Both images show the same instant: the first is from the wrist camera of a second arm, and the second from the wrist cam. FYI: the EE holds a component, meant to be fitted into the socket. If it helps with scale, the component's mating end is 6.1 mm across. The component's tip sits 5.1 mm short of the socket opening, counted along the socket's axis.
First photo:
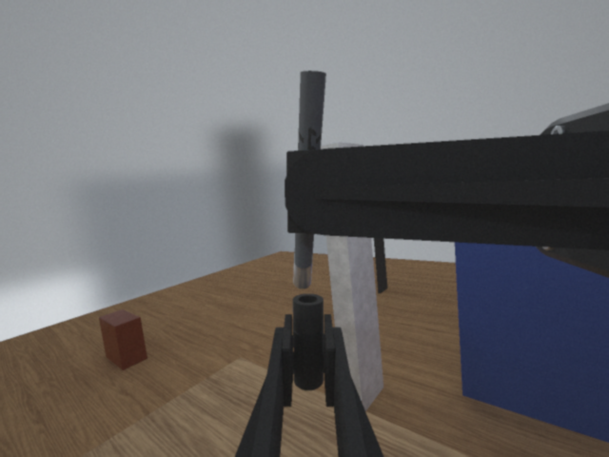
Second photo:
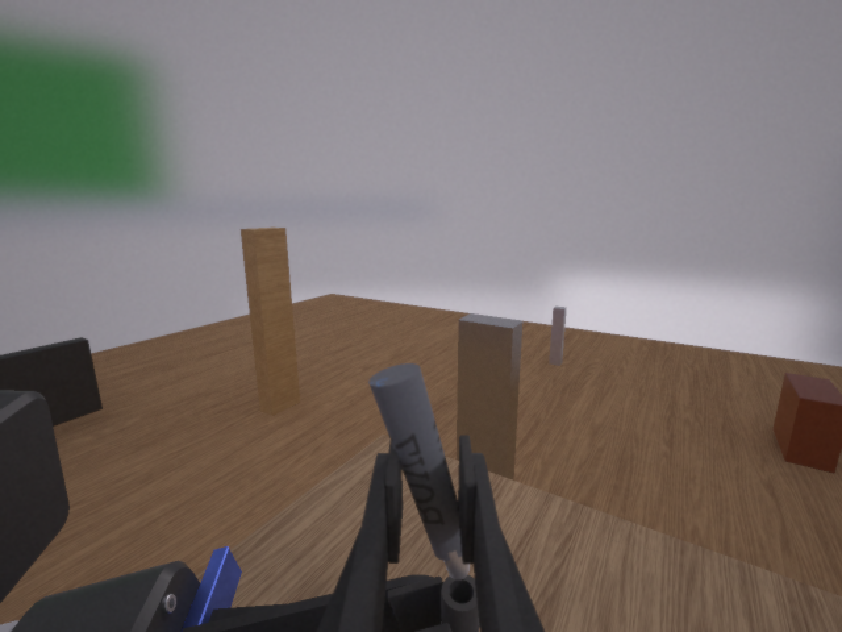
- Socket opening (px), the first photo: (308, 299)
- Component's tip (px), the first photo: (302, 284)
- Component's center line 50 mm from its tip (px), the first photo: (310, 129)
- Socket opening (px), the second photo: (461, 591)
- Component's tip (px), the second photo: (459, 570)
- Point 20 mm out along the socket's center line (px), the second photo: (462, 534)
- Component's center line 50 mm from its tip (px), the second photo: (411, 426)
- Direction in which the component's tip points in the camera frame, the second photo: [0.25, 0.88, 0.40]
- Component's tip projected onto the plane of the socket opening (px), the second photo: (458, 584)
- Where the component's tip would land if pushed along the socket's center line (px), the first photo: (302, 299)

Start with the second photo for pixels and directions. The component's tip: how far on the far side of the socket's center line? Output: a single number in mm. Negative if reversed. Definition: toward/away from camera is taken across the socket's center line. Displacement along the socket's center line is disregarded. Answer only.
1.9

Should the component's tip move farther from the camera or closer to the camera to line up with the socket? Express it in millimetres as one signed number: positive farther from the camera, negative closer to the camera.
-1.9

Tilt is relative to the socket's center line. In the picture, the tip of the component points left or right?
right

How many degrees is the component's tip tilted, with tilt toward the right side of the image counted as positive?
13°

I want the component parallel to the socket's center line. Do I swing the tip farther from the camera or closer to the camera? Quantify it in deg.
Closer, 7°
